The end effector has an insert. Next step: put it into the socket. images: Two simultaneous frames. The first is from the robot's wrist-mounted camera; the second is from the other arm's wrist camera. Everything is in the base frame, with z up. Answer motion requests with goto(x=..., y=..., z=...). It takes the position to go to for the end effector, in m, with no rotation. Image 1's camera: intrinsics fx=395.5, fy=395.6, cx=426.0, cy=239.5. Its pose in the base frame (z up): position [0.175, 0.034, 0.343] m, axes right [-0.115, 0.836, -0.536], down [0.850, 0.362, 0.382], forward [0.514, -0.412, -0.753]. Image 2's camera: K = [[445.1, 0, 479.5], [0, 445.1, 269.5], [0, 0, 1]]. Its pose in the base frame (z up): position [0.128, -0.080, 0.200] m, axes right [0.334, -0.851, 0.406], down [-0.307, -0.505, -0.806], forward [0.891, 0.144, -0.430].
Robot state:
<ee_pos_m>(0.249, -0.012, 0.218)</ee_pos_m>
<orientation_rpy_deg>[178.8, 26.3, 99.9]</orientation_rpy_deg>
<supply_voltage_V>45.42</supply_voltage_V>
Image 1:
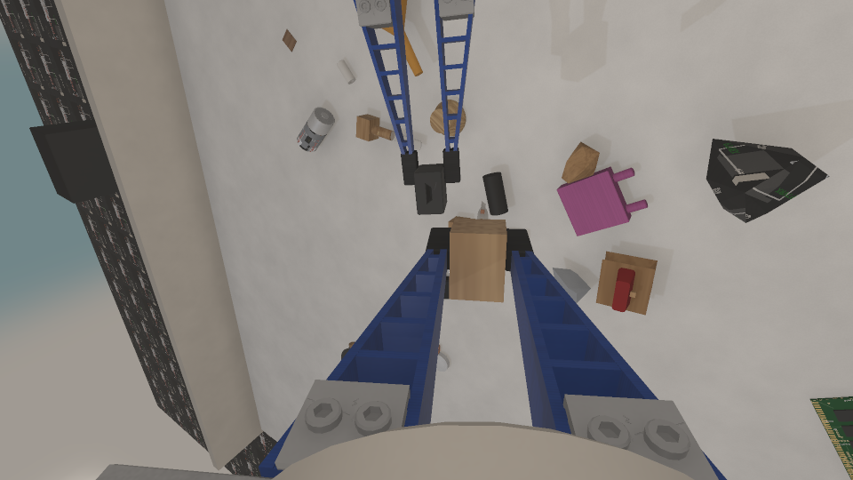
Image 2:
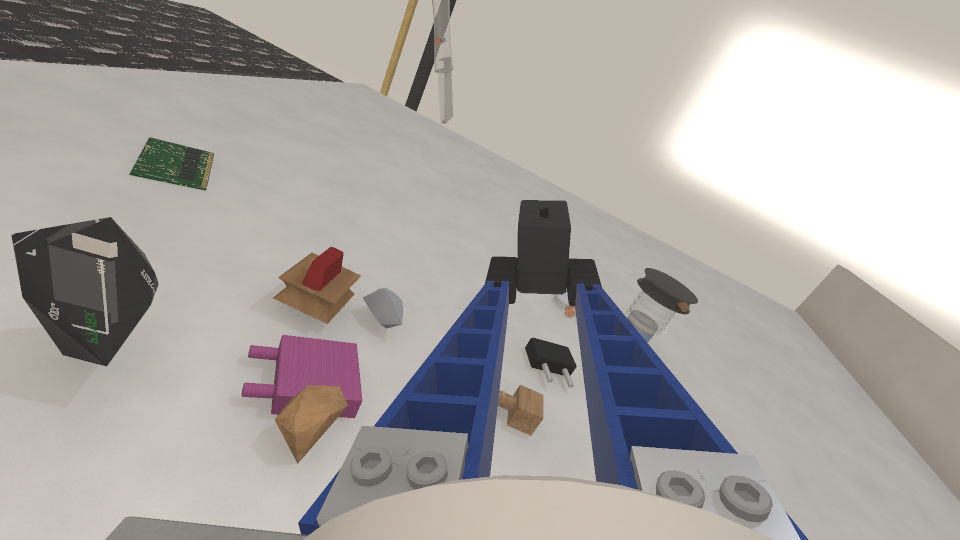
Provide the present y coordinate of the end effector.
-0.012 m

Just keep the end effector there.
goto(x=0.249, y=-0.012, z=0.218)

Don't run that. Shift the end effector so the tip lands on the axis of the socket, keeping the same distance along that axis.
goto(x=0.253, y=-0.040, z=0.231)
